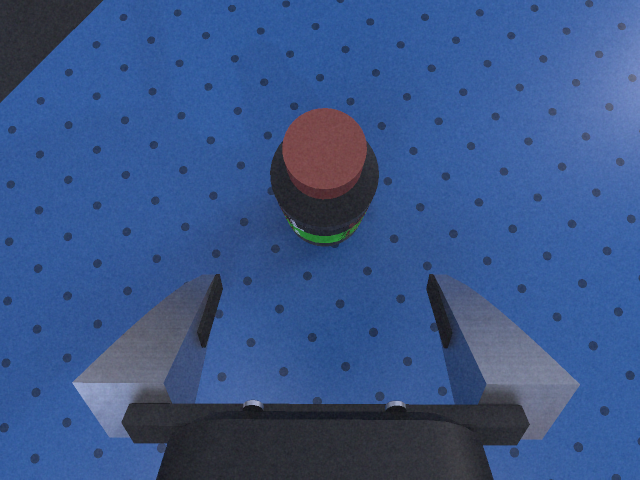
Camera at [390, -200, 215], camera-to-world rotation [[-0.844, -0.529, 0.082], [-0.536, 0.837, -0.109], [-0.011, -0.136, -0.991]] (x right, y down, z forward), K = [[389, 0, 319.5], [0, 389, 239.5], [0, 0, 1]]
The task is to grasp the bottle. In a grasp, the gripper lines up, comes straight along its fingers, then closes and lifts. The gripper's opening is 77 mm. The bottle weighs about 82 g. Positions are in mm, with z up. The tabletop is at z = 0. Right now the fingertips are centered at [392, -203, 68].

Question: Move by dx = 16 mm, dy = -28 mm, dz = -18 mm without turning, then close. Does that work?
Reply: Yes.

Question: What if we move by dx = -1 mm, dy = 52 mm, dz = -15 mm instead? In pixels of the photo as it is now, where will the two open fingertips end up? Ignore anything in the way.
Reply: [159, 394] and [353, 395]

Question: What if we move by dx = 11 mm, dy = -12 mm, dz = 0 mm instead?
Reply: [215, 238] and [418, 238]
